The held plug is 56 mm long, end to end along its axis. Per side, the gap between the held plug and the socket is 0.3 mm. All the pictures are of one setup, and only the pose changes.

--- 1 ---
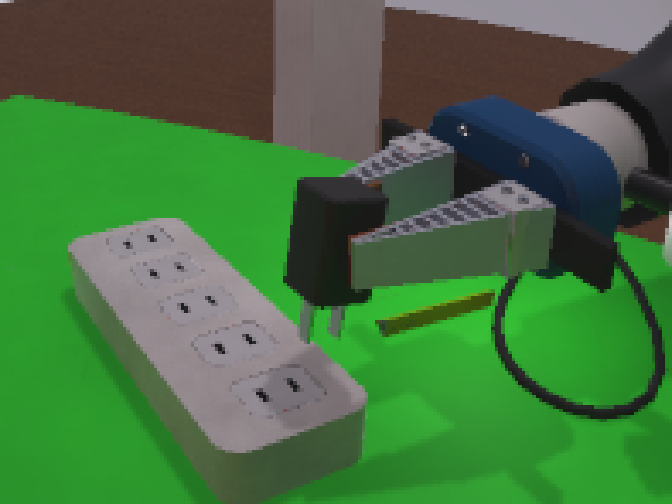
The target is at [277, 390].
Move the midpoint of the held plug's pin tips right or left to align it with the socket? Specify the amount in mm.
Left, 14.3 mm
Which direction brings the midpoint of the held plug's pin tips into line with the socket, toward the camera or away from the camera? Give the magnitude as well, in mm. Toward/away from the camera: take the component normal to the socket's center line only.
Toward, 7.9 mm
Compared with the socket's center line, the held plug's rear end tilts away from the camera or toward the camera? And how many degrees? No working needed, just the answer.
Away, 7 deg
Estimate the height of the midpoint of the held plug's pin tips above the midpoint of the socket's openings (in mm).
17.7 mm

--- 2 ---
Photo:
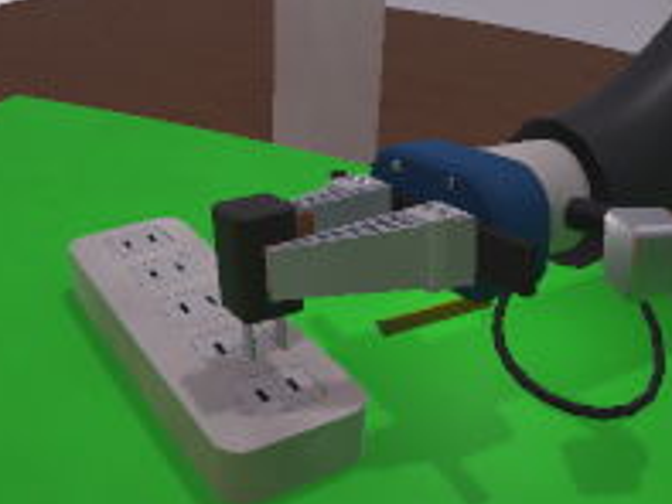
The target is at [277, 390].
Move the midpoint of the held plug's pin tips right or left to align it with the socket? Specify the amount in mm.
Right, 4.0 mm
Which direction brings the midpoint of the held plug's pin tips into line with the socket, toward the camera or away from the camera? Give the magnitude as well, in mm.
Toward, 10.6 mm
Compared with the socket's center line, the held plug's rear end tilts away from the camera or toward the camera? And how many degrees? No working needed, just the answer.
Away, 8 deg
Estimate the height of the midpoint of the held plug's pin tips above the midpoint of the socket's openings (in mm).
9.0 mm

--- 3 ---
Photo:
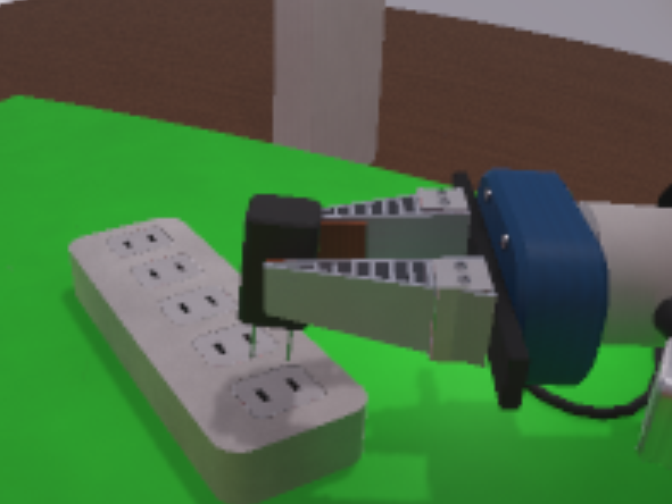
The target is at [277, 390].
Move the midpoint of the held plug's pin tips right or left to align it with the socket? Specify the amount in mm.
Right, 2.7 mm
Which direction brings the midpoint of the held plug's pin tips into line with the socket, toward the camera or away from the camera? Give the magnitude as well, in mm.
Toward, 3.6 mm
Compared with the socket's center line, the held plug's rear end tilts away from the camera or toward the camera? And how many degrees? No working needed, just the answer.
Away, 3 deg
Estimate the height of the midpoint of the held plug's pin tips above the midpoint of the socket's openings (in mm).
12.6 mm

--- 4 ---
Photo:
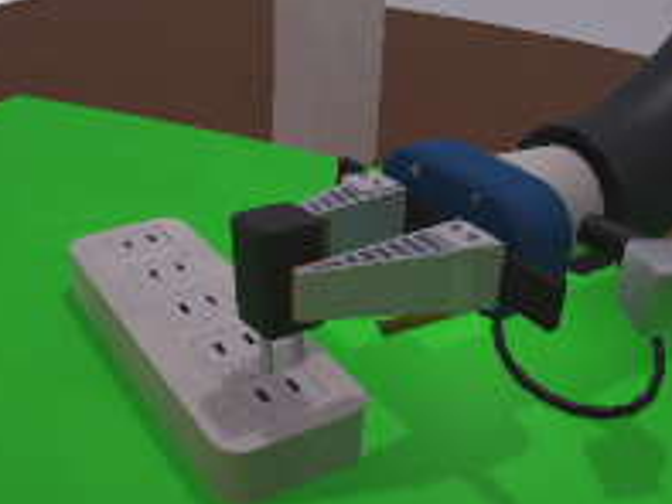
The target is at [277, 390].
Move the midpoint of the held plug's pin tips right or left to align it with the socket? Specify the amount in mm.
Left, 1.9 mm
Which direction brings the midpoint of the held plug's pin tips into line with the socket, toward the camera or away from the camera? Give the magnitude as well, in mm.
Toward, 1.0 mm
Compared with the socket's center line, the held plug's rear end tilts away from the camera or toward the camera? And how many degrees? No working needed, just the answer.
Away, 6 deg
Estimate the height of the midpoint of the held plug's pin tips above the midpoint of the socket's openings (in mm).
9.9 mm

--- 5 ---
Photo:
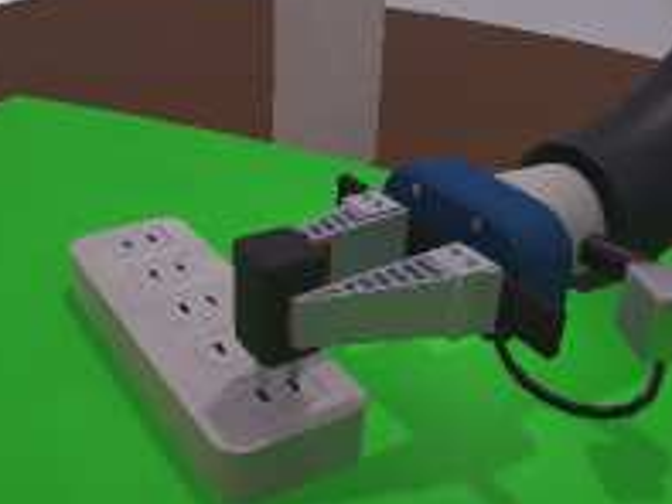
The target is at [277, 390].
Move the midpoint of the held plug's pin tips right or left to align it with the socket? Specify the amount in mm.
0.0 mm
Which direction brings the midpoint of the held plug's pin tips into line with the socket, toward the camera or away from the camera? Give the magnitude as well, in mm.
0.0 mm
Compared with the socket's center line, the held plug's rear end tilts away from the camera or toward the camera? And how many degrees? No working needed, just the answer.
0 deg
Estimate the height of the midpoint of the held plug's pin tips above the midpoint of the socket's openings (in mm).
2.2 mm

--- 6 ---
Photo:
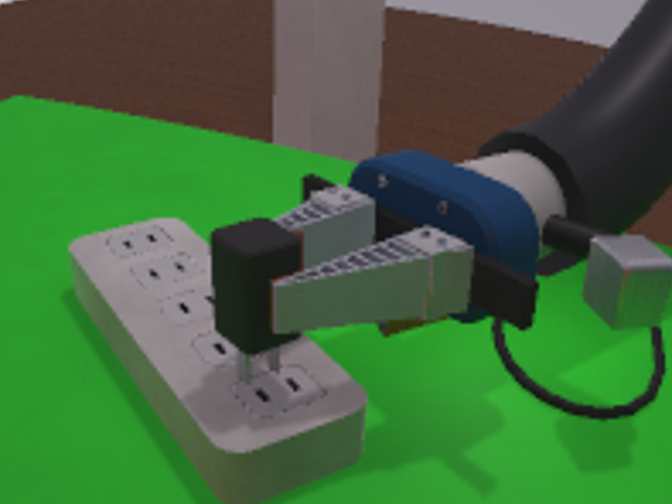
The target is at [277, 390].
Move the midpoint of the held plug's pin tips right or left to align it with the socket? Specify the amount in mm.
Right, 6.7 mm
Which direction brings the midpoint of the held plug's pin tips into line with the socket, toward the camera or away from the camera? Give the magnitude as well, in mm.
Toward, 4.6 mm
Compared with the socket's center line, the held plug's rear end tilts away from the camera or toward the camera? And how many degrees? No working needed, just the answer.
Away, 3 deg
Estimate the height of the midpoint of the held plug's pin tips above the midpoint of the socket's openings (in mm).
2.8 mm

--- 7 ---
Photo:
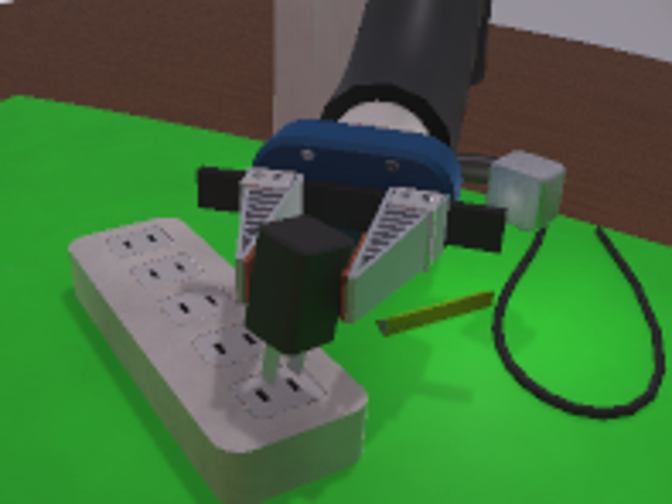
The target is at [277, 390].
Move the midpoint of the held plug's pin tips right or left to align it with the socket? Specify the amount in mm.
Left, 1.1 mm
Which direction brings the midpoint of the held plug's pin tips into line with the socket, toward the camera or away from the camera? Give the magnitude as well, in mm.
Away, 1.7 mm
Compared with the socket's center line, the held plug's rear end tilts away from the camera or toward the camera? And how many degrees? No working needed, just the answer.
Away, 3 deg
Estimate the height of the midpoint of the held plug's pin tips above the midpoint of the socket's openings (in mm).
6.9 mm

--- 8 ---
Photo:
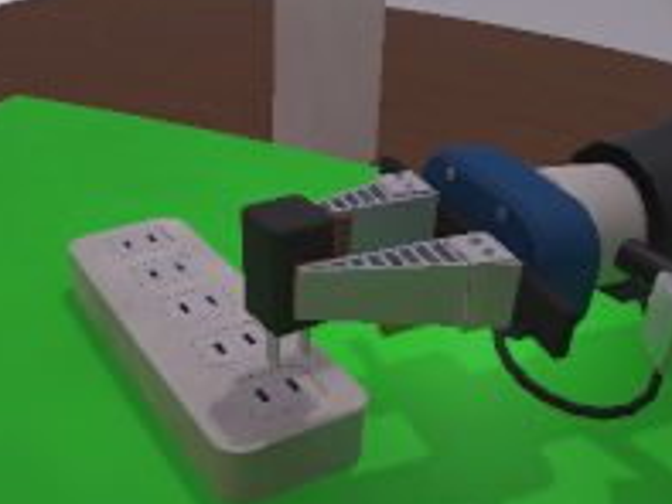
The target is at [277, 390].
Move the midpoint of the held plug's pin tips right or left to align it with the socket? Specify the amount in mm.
Left, 3.8 mm
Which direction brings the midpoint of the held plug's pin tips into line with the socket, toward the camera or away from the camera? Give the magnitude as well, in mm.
Toward, 2.2 mm
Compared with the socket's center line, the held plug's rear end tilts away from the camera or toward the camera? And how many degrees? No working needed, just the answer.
Away, 2 deg
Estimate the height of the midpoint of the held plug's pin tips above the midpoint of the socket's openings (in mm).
12.6 mm
